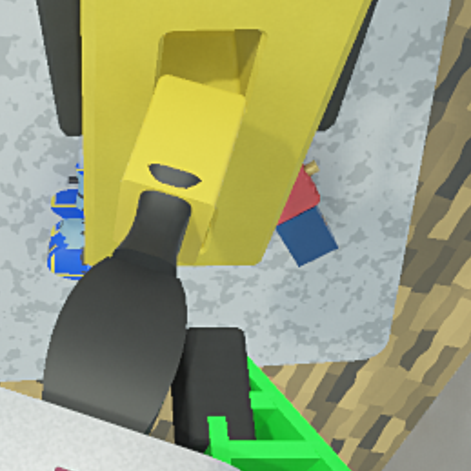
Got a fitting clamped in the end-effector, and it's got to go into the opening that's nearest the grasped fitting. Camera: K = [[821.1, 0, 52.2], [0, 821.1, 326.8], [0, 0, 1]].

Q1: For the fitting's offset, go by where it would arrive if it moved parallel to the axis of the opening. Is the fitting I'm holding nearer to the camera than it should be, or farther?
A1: It's farther than it should be.
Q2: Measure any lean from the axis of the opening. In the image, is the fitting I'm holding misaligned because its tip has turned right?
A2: Yes
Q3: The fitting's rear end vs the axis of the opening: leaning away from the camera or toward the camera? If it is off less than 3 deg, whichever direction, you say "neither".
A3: Toward
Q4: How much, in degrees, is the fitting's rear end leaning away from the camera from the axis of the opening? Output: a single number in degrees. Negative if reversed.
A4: -4
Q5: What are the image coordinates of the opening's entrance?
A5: [205, 77]
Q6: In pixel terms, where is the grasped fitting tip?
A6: [195, 121]
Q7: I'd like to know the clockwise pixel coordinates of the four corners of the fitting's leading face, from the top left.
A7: [162, 73], [247, 96], [224, 164], [149, 143]
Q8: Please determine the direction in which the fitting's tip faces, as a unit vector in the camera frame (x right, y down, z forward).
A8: [0.33, -0.87, 0.36]
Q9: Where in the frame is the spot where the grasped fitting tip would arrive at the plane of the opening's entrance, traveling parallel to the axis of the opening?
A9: [193, 92]
